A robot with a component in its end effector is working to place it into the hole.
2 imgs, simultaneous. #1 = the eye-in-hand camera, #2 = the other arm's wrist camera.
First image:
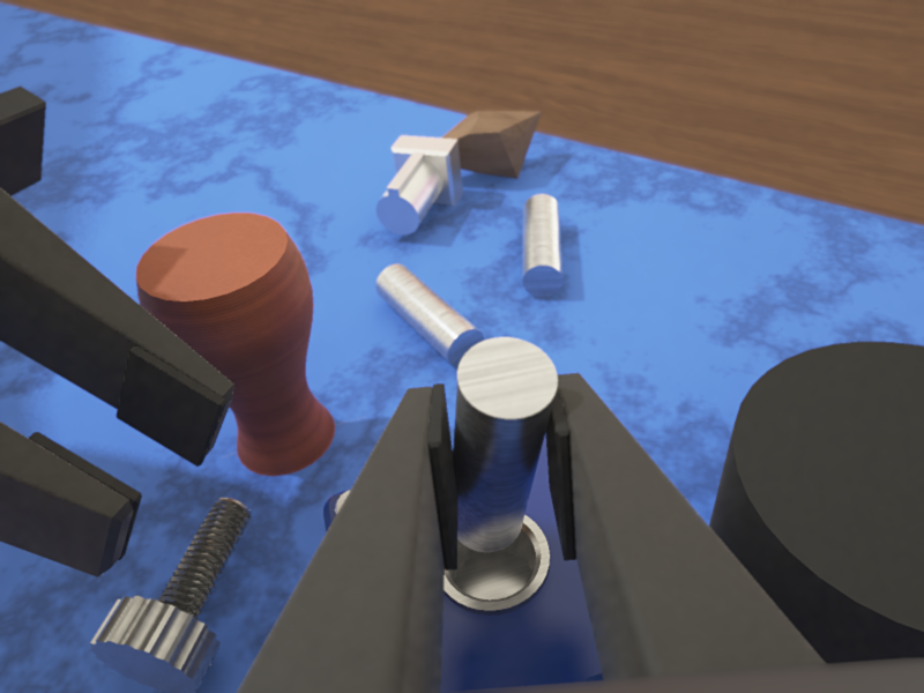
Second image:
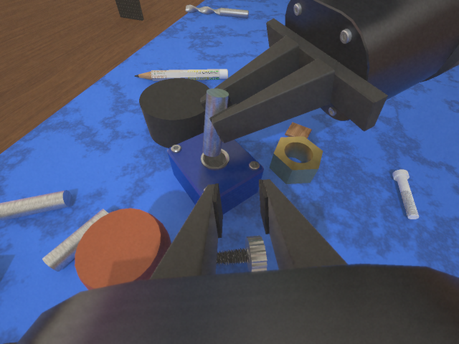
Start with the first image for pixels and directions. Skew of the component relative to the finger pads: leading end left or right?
left

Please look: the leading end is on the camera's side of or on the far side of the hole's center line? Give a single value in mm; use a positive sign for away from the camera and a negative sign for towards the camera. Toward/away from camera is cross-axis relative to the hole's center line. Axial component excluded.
2

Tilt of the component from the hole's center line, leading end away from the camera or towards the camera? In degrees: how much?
10° away

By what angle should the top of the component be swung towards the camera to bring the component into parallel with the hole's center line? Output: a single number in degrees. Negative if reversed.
-10
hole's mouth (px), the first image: (490, 555)
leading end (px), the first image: (485, 516)
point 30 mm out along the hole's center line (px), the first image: (474, 425)
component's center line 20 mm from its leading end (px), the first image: (496, 448)
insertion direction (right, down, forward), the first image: [0.09, 0.73, 0.68]
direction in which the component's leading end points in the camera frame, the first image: [-0.04, 0.62, 0.78]
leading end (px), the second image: (211, 151)
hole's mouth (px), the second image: (215, 157)
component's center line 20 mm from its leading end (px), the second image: (214, 121)
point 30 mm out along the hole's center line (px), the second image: (214, 119)
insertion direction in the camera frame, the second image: [-0.04, 0.61, 0.79]
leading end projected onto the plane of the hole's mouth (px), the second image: (212, 158)
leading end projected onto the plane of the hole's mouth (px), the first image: (489, 543)

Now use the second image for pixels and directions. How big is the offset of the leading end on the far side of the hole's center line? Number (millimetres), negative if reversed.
-1

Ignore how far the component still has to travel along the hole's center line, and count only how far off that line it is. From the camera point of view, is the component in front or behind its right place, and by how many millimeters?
In front, 1 mm

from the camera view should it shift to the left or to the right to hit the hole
to the right

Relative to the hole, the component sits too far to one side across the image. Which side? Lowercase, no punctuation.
left
